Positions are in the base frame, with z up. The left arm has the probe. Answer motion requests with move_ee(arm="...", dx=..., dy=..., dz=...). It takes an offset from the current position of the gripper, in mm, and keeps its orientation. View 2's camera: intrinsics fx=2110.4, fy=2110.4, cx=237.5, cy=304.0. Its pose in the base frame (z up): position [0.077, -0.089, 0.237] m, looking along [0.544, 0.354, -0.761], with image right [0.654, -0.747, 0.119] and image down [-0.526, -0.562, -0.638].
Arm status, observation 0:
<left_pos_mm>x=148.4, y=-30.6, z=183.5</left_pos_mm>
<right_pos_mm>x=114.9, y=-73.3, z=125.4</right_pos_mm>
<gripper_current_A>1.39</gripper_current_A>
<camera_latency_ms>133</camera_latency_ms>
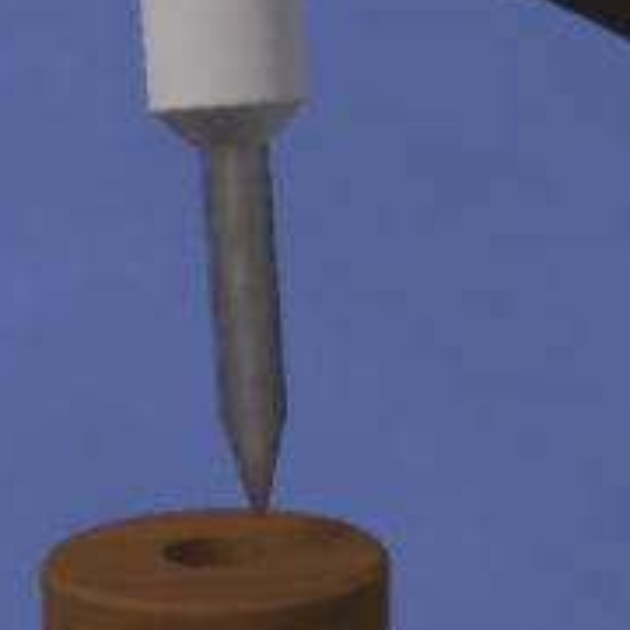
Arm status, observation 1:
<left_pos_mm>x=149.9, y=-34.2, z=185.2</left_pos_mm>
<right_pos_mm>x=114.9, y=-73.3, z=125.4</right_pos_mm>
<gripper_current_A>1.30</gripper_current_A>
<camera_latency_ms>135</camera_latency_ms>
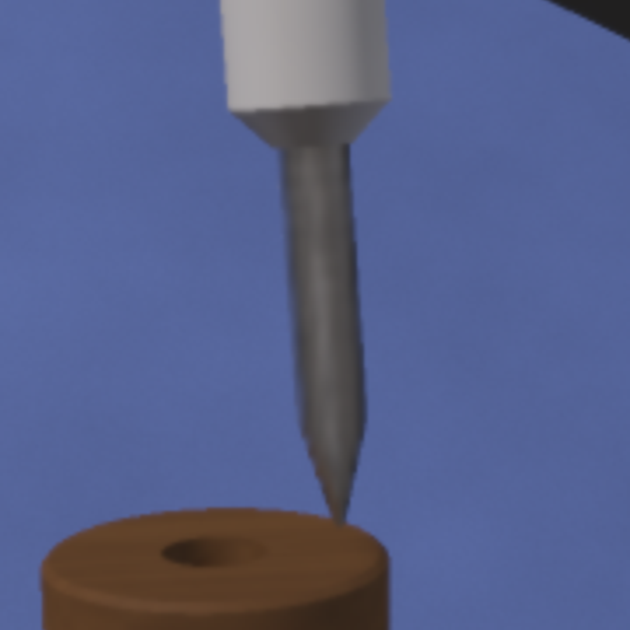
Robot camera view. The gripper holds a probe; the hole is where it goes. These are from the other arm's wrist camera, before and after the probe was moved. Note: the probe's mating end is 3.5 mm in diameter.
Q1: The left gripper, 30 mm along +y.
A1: move_ee(arm="left", dx=0.0, dy=30.0, dz=0.0)
